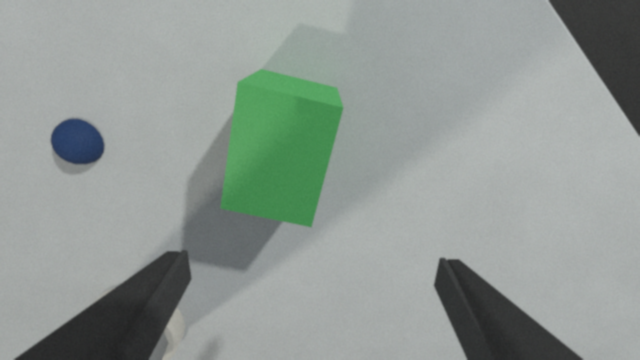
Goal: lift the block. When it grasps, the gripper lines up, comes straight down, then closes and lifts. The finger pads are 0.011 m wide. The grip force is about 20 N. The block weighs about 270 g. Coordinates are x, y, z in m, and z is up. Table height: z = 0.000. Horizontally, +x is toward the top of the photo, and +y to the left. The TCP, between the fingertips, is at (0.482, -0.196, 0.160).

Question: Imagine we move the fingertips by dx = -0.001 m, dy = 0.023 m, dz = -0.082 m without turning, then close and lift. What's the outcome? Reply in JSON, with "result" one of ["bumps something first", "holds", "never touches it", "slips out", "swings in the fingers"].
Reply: {"result": "never touches it"}

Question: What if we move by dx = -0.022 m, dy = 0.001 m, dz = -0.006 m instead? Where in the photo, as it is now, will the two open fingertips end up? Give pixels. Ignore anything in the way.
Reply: (202, 303) and (420, 309)

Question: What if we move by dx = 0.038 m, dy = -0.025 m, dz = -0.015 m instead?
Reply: (269, 133) and (517, 141)
